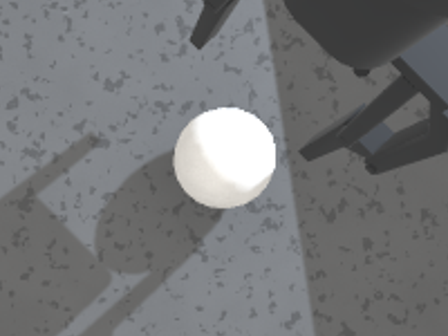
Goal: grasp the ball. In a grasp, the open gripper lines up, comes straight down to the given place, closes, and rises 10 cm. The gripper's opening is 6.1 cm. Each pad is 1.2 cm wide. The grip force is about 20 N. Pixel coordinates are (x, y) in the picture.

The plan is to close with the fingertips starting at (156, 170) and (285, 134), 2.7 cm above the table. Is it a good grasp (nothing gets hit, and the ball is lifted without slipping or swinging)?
Yes.
